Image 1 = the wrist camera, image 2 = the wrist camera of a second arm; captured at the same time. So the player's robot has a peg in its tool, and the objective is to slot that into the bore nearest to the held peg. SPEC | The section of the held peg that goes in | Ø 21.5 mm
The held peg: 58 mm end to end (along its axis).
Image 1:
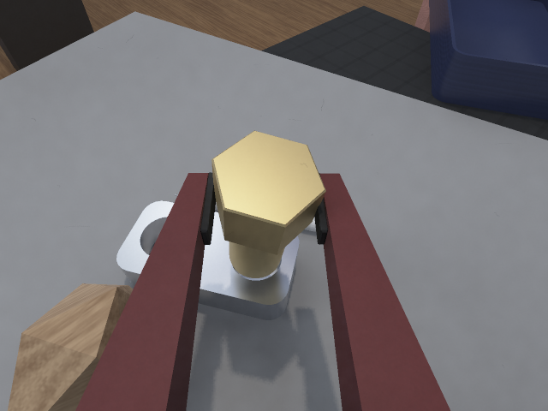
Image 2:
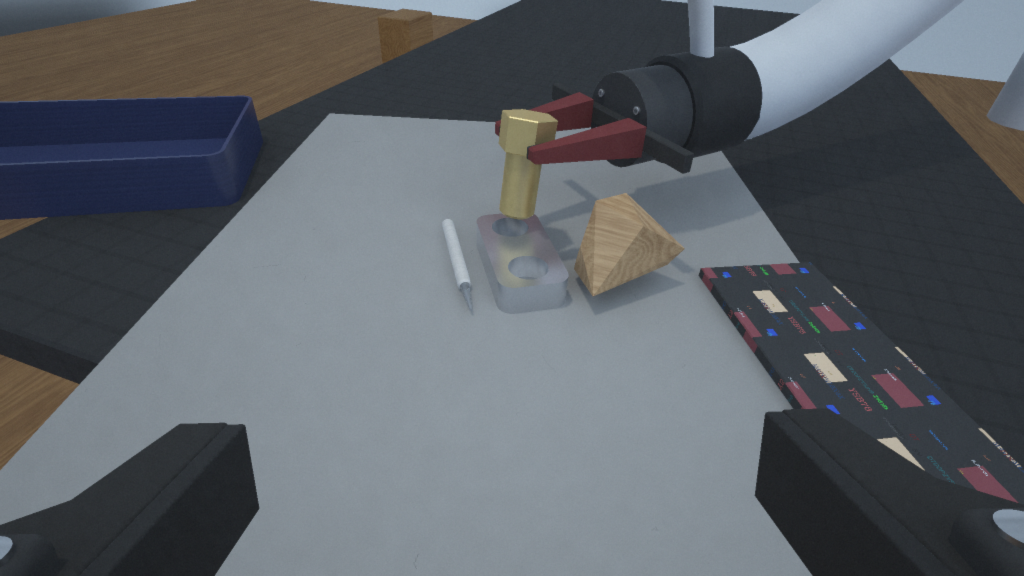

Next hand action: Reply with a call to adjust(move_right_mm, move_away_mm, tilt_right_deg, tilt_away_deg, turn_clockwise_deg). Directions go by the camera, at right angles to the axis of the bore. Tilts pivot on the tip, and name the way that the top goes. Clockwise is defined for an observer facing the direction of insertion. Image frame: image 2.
adjust(-3.4, -1.5, -5, -8, 0)
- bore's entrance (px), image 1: (256, 257)
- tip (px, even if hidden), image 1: (255, 254)
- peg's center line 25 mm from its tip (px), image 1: (259, 228)
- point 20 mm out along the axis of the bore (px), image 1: (255, 232)
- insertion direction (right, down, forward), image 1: [-0.02, 0.61, 0.79]
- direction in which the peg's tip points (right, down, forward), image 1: [-0.11, 0.49, 0.86]
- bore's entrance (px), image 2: (510, 226)
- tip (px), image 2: (516, 213)
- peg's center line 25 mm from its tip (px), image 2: (521, 173)
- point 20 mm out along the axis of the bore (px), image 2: (511, 197)
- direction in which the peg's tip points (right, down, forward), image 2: [-0.12, 0.87, 0.49]
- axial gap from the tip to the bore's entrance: 8.5 mm
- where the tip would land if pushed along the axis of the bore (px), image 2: (515, 225)
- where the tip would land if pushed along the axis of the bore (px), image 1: (255, 264)
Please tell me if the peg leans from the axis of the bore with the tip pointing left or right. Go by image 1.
left
